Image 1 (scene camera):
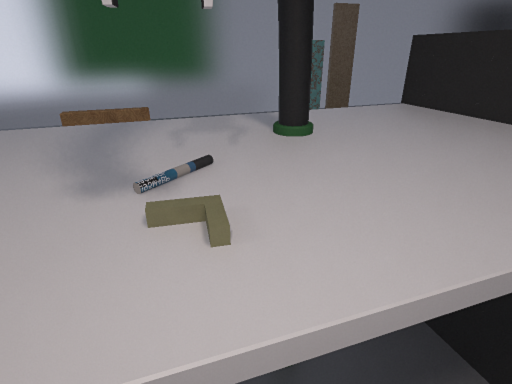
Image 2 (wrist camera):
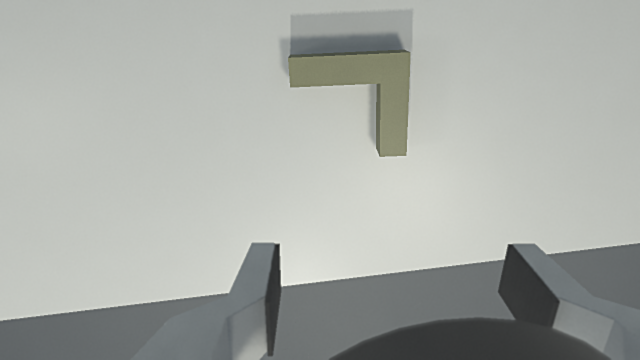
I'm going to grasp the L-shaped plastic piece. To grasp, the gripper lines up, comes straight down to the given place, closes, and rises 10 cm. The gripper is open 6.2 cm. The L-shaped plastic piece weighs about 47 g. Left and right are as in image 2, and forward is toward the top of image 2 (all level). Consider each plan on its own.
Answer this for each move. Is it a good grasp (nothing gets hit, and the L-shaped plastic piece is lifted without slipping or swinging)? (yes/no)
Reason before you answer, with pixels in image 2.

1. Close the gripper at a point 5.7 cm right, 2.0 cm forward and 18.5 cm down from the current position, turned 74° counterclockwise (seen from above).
Open fingertips: (413, 127) and (448, 39)
Their height above the table: 1.4 cm
Way in: a finger hits the L-shaped plastic piece at (407, 128).
Answer: no

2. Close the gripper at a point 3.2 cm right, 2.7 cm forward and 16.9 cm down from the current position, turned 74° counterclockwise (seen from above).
Open fingertips: (383, 124) and (418, 29)
Their height above the table: 3.0 cm
Way in: clear.
Between the pads: nothing. They close 0.9 cm short of it.
Answer: no
